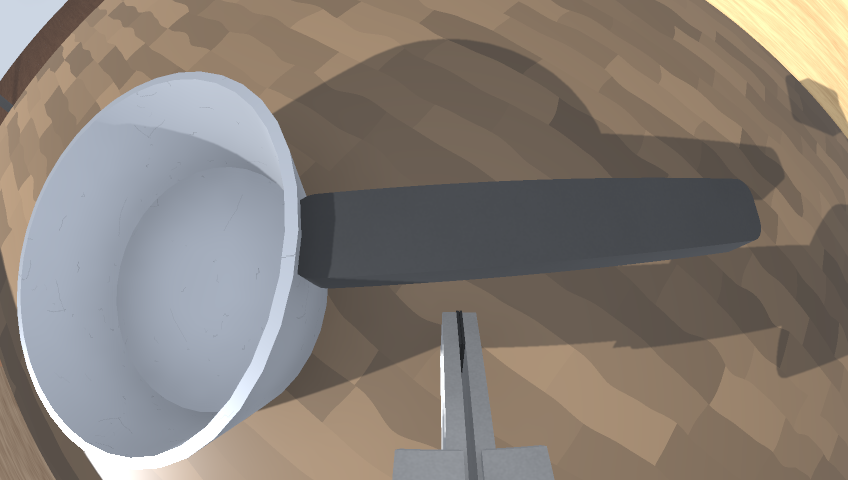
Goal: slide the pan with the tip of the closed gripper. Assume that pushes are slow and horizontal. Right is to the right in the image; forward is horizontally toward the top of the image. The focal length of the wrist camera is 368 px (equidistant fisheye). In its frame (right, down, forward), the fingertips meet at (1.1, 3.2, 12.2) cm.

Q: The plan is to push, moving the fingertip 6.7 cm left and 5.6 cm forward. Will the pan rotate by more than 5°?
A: Yes

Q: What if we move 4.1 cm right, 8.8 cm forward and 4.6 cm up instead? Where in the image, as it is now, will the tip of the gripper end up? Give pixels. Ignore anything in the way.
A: (579, 46)
